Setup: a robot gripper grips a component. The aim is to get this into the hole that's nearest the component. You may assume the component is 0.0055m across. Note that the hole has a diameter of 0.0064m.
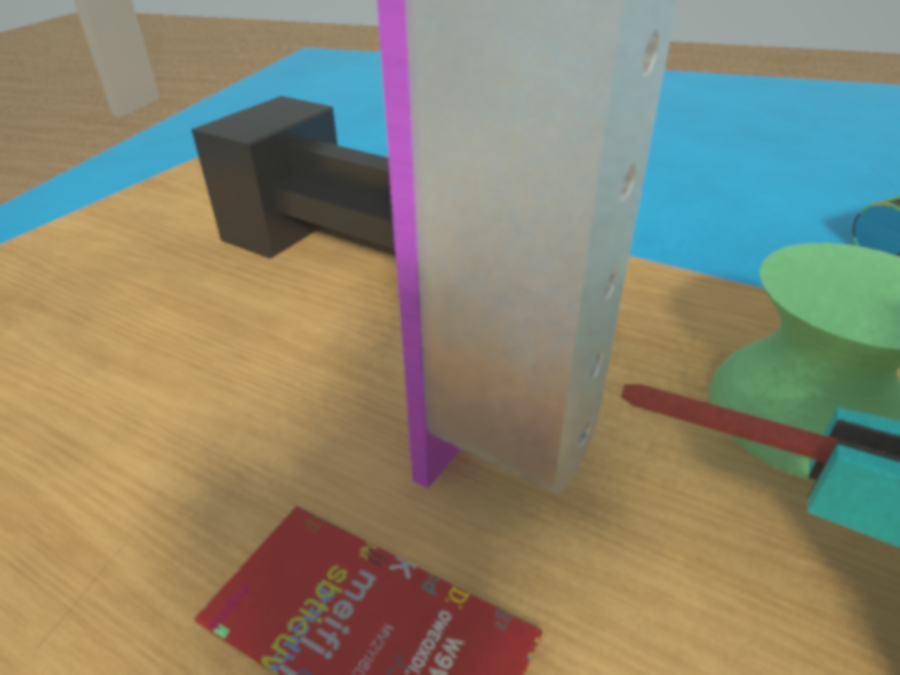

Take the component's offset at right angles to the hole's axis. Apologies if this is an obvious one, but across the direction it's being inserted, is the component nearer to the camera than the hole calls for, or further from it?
further
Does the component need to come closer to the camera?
Yes.
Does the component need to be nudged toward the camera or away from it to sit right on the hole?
Toward it
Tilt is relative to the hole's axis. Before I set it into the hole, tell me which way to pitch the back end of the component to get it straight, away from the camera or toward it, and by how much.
Toward the camera by 6°
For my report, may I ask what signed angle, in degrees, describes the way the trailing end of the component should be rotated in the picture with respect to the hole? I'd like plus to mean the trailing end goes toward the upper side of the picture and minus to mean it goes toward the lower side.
-5°
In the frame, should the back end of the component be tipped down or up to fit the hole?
down
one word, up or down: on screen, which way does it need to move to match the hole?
up
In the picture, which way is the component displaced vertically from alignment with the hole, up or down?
Down
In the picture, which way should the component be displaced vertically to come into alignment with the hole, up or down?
Up
